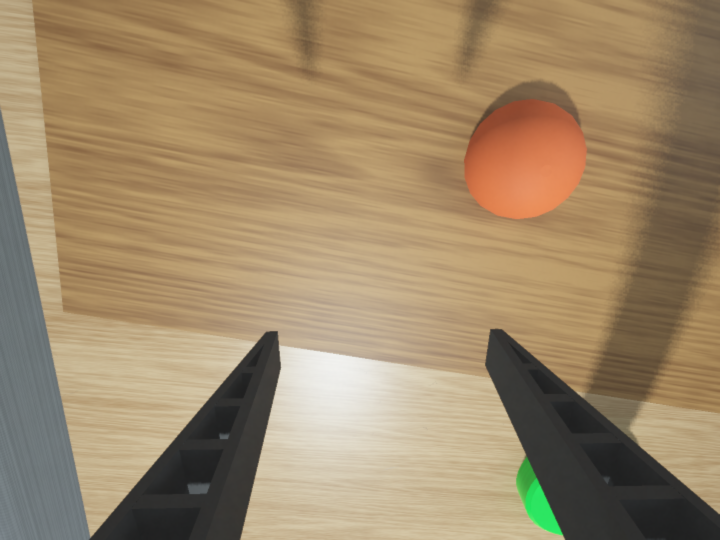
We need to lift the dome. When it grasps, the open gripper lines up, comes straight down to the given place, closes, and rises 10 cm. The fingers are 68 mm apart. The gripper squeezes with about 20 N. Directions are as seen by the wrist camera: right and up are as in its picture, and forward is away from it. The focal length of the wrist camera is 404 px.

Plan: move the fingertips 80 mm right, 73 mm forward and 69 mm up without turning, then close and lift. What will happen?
It slips out of the fingers as they lift.

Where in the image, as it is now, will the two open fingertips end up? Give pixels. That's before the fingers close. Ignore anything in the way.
[466, 184] and [599, 183]
